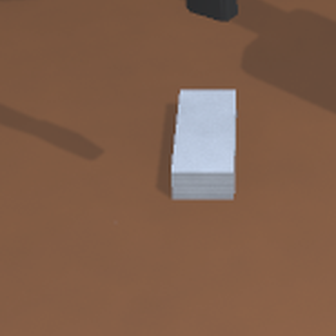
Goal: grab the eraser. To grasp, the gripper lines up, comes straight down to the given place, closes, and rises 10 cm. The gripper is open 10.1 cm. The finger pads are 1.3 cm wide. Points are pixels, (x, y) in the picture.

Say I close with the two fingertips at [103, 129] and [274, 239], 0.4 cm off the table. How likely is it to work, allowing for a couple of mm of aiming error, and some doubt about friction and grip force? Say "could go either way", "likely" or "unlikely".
could go either way
